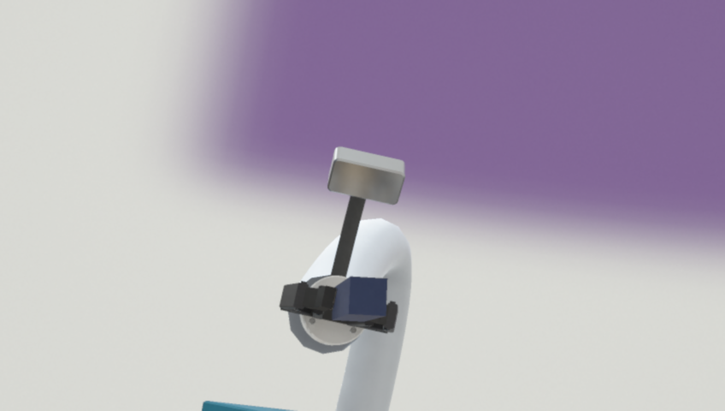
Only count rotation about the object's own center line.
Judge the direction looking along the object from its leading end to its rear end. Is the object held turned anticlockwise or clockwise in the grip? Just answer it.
Anticlockwise
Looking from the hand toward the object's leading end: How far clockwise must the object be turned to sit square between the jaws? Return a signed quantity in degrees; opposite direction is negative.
-9.5
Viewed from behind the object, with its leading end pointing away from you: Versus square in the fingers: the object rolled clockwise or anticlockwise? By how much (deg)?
Clockwise, 9.5°
